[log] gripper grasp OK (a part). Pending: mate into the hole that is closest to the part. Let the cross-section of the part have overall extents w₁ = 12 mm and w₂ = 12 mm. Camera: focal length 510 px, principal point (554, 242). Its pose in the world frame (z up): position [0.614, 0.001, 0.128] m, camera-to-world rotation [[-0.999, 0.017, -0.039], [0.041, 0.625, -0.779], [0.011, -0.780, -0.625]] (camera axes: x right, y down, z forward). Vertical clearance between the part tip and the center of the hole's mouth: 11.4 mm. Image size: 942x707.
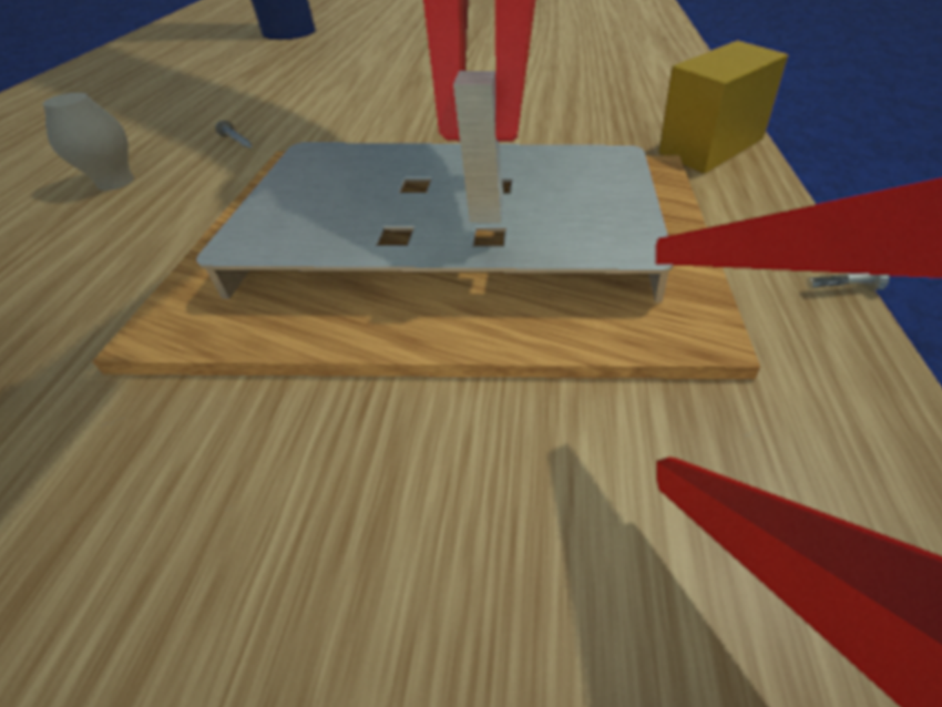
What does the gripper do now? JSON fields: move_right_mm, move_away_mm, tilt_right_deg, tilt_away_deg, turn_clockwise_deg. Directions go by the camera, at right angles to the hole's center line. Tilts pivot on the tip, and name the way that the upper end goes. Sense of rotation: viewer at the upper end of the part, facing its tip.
{"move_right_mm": 0.2, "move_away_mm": 0.0, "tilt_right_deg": 0, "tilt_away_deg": 0, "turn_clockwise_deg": 0}
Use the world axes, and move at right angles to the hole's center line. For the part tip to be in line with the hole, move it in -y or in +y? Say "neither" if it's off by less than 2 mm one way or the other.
neither
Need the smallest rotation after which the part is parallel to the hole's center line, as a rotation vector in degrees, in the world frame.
[0, 0, 0]
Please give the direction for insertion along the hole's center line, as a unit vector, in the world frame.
[0.00, 0.00, -1.00]
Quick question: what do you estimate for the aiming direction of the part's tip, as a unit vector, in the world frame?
[0.00, 0.00, -1.00]
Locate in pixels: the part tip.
(486, 213)
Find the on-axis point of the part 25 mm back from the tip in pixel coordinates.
(481, 157)
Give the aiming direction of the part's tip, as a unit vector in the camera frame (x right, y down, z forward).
[-0.01, 0.78, 0.63]
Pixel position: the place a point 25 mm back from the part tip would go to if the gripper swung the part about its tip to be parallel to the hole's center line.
(481, 157)
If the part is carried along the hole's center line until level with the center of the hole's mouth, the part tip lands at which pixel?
(488, 236)
